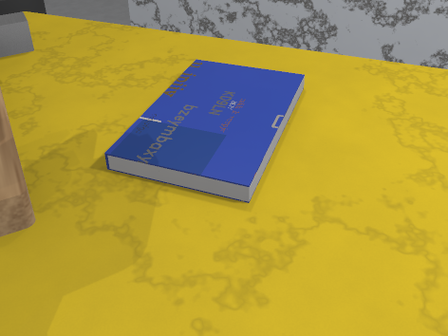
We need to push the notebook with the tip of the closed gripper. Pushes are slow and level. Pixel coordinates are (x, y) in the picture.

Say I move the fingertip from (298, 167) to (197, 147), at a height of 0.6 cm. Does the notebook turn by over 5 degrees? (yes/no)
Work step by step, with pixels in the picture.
In the picture, it goes mostly left.
The center of mass is at (217, 116).
The push's line passes below the center of mass.
Pushing left, below the center of mass, turns it clockwise.
Answer: yes
